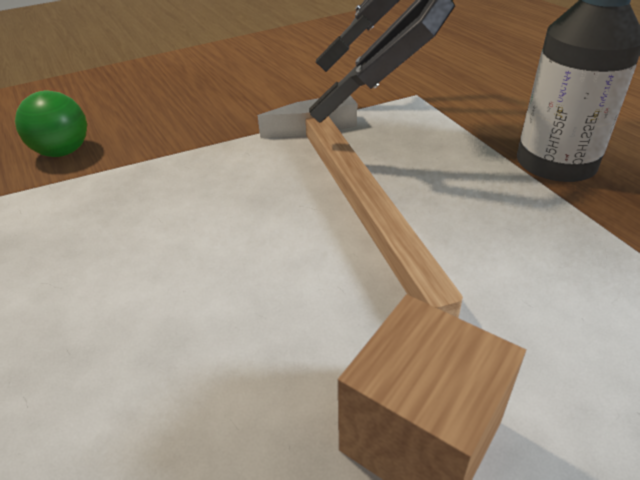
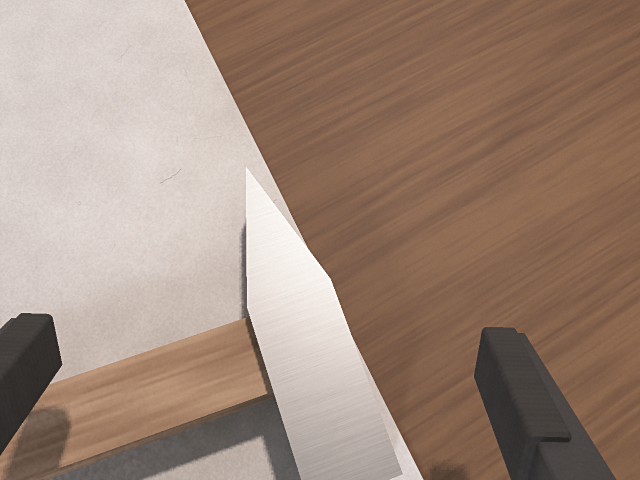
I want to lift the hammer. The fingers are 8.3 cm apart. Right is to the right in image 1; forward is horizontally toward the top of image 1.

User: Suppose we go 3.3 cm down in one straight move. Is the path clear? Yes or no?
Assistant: No
